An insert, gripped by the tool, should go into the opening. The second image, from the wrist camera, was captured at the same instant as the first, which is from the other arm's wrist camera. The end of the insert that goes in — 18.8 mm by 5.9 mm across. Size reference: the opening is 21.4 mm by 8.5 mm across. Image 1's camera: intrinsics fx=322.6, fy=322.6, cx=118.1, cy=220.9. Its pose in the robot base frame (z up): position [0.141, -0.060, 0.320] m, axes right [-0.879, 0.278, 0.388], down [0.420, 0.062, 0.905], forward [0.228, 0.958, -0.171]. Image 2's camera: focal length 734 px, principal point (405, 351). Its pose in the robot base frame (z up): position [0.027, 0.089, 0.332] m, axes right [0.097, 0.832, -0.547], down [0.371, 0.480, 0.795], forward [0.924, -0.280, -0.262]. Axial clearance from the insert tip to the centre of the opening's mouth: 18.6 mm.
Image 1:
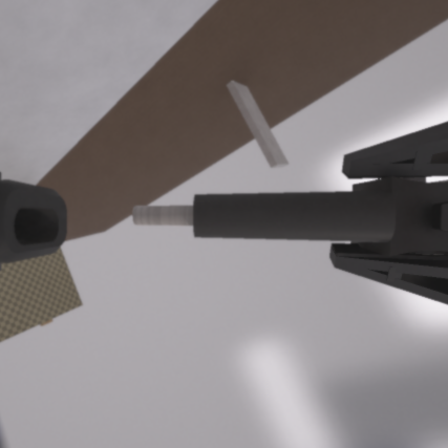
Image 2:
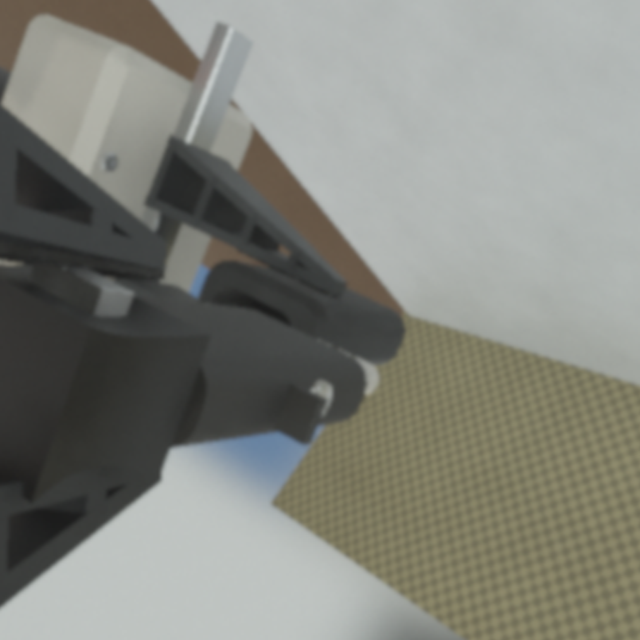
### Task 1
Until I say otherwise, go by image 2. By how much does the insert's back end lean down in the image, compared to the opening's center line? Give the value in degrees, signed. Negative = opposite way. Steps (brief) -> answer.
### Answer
Tip at (338, 364)
50 mm back along its center line: (162, 363)
If it were straight, that would be at (188, 374)
The difference has a component of 10.6 px up in the image
At about 7.73 px/mm, that's 10.6 / 7.73 = 1.4 mm
Its back end leans asin(1.4 / 50) = 2° that way, so its tip points down in the image
Final answer: -2
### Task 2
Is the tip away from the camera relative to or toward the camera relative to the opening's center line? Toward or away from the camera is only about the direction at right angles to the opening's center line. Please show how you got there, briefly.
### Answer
Image 2: tip at (338, 364), opening at (250, 316)
Image 1: tip at (140, 215), opening at (39, 225)
Let g be the gap along the axis, d the offset away from image 2's camera, and s the offset downward in image 2
s ≈ 9.8 mm
In image 2 it looks -17.2 mm out along the axis: 0.49 g + 0.87 d - 0.05 s = -17.2
In image 1 it looks 31.2 mm out along the axis: 0.88 g - 0.44 d + 0.2 s = 31.2
Solving: g = 18.4 mm, d = -29.6 mm
Final answer: Toward
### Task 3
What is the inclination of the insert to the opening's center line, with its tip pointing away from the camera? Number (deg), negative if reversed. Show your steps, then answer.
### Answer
If it were straight, the insert would be seen about 23° from end-on
It's seen about 27° from end-on
Its back end leans 27 - 23 = 4° away from the camera, so its tip points toward the camera
Final answer: -4
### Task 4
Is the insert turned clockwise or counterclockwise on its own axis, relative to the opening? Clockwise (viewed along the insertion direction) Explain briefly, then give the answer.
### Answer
Across its tip, its midline runs from (333, 378) to (343, 351)
Matched to the opening, that would run from (333, 377) to (344, 351)
So it's rolled about 2° counterclockwise
Final answer: Counterclockwise
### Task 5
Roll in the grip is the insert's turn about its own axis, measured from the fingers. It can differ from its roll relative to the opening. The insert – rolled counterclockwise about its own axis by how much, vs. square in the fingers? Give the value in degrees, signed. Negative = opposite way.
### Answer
-22
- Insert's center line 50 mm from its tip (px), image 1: (323, 215)
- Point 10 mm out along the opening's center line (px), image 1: (78, 225)
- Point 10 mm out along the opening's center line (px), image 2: (227, 314)
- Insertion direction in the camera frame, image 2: [0.30, -0.01, 0.95]
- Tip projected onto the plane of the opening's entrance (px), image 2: (371, 362)
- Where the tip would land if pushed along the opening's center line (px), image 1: (85, 215)
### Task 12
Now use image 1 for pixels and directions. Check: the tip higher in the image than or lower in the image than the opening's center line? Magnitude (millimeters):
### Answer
Higher, 2.8 mm
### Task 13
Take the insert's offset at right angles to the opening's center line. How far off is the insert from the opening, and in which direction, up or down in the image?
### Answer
2.8 mm up
